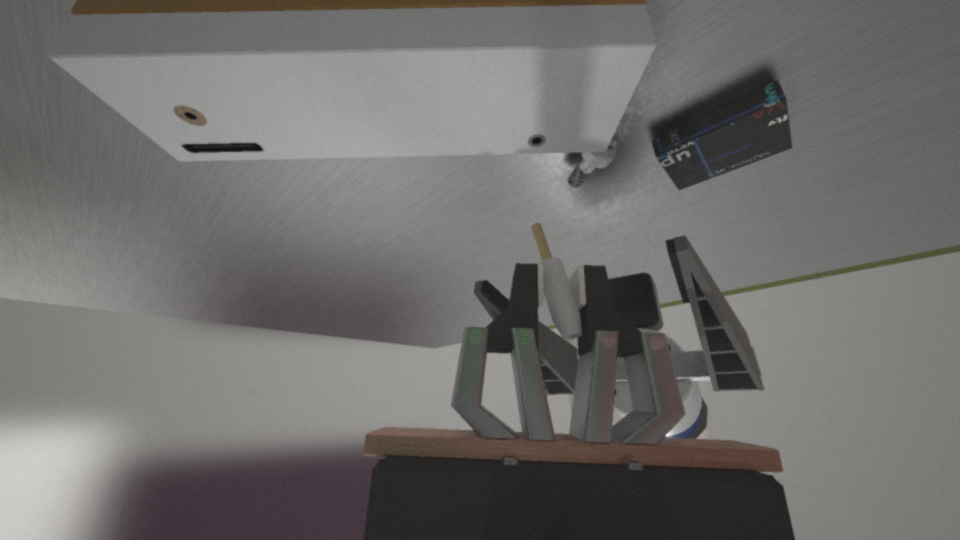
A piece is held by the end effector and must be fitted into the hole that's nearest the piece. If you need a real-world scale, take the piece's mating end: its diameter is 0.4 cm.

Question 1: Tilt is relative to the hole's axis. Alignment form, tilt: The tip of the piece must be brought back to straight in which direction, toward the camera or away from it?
The tip must be brought back 4° toward the camera.
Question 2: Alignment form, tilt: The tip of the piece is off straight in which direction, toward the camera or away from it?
The tip is off straight by 4° away from the camera.
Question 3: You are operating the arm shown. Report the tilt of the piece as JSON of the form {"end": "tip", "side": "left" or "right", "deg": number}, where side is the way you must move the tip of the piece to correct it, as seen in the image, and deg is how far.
{"end": "tip", "side": "right", "deg": 11}
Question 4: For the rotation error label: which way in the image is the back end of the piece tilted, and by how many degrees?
Right, 11°
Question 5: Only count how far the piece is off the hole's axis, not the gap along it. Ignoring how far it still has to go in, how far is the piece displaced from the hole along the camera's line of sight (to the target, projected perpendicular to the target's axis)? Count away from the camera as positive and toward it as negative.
+5.2 mm
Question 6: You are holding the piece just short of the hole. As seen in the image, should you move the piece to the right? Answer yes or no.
Yes
